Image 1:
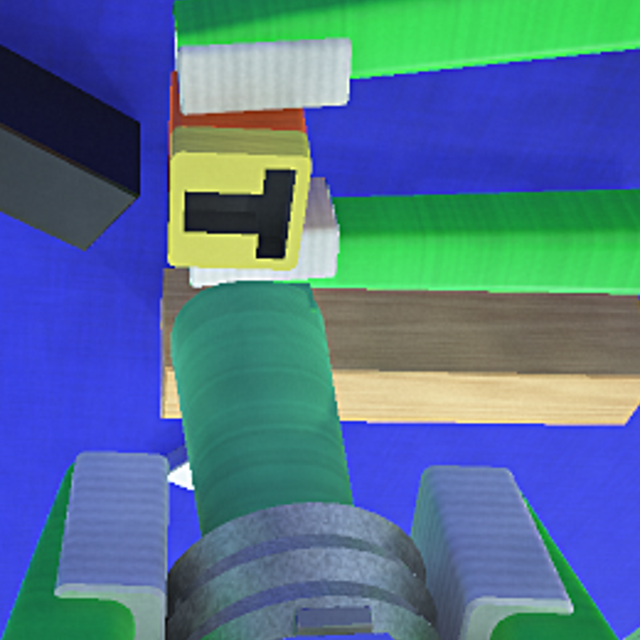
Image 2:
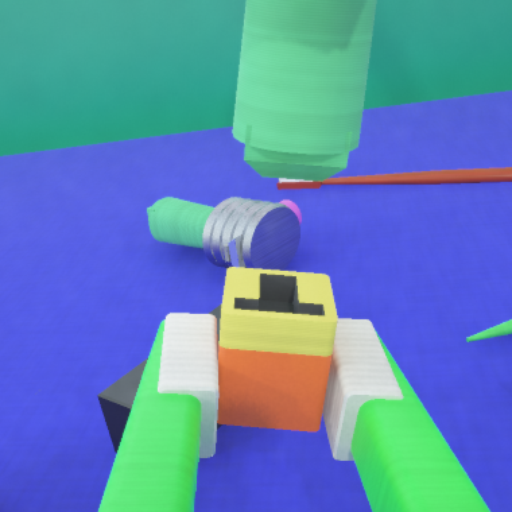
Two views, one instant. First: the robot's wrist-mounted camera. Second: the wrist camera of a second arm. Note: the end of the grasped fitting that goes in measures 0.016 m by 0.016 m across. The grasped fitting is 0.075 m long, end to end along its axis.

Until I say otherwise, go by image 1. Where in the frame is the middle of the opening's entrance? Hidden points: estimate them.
(237, 214)

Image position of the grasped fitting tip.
(242, 313)

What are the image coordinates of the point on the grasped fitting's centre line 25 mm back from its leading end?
(263, 444)

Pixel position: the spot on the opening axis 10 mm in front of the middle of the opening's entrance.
(240, 254)

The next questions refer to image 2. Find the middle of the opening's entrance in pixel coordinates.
(278, 292)

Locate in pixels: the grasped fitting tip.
(291, 169)

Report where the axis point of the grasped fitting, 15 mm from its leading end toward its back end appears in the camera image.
(301, 76)

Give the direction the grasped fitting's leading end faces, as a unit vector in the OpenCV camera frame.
[-0.06, 0.84, 0.53]

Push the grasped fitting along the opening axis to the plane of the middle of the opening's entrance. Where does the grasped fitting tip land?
(277, 291)

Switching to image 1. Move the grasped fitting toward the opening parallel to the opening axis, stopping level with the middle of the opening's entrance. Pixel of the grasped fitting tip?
(234, 214)

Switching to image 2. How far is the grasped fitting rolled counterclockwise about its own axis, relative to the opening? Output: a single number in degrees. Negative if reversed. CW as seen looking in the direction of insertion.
0

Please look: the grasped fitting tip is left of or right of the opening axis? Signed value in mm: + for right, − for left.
-0.2

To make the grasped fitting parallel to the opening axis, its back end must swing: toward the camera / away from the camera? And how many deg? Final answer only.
3° away

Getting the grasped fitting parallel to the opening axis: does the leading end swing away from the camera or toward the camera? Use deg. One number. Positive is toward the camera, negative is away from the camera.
3
